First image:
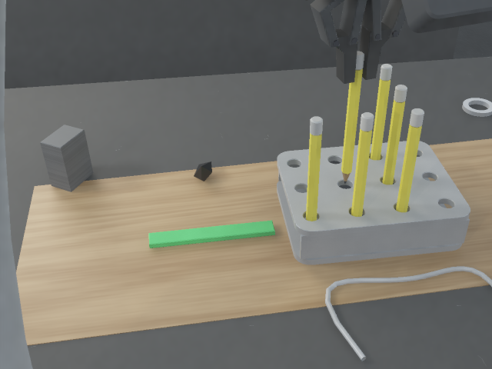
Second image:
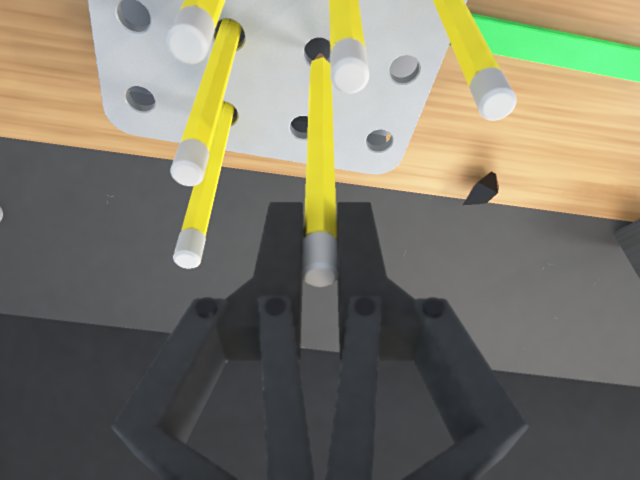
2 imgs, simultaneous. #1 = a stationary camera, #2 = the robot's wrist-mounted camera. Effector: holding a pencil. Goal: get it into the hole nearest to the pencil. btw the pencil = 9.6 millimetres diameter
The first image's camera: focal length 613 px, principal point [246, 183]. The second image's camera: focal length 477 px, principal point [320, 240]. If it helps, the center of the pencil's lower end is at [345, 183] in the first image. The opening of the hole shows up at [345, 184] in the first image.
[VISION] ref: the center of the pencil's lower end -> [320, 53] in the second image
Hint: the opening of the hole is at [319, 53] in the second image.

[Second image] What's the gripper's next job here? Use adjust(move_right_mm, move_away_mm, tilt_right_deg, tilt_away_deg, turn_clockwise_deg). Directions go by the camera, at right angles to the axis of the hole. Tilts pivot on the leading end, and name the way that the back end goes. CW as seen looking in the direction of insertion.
adjust(-0.7, 0.6, 0, 1, 0)

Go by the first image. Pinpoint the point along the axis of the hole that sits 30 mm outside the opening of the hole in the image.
[348, 156]

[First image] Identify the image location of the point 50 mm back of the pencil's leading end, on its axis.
[349, 136]

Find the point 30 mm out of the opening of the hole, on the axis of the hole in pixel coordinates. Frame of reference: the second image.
[318, 87]

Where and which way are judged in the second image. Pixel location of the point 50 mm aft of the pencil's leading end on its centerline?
[320, 114]

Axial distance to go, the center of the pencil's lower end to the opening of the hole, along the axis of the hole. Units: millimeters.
1.2 mm

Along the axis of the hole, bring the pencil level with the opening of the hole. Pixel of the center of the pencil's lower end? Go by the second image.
[320, 52]

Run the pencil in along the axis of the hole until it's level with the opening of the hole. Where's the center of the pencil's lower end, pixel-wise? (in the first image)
[345, 184]
